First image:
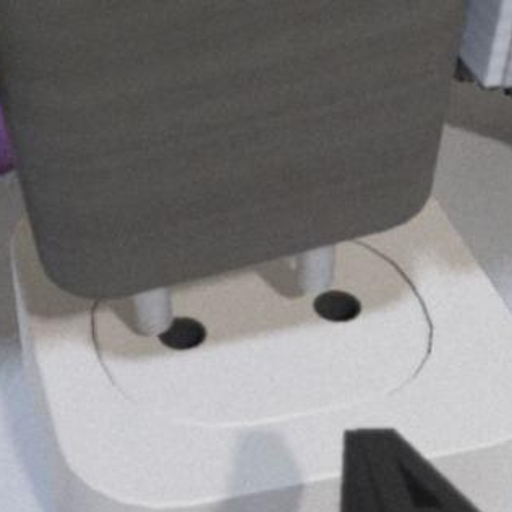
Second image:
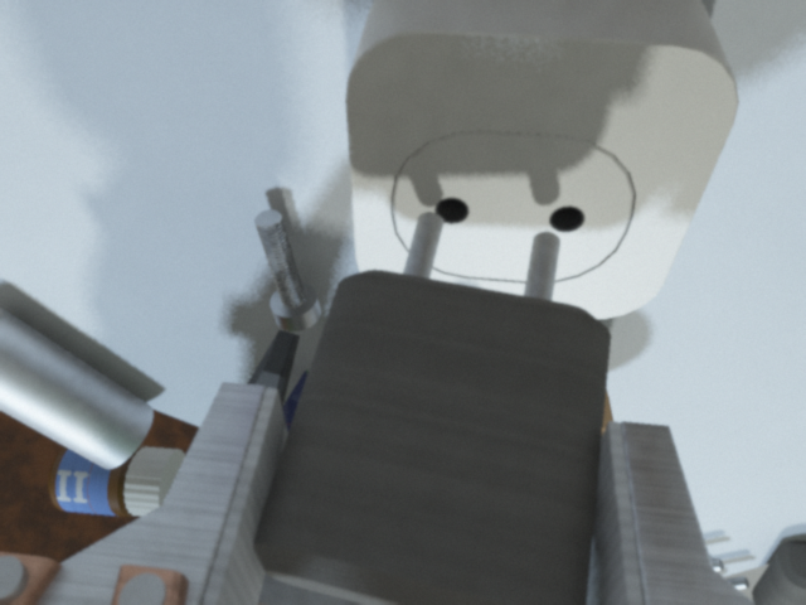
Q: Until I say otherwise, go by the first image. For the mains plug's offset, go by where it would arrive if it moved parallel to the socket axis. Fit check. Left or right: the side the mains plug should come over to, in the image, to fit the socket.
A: Right

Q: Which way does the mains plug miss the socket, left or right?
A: left

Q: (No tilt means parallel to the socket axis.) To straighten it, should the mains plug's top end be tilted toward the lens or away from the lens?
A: Away from the lens, 13 degrees.

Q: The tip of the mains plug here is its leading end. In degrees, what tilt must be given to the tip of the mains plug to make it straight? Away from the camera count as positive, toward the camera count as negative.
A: -13°

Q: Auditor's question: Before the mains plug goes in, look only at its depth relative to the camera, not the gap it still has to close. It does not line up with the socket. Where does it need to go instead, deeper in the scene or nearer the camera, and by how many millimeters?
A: Deeper in the scene, 1.0 mm

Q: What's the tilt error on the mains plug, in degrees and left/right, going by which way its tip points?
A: 3° right

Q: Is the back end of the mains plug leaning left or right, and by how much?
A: Left, 3°

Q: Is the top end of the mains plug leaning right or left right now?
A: Left
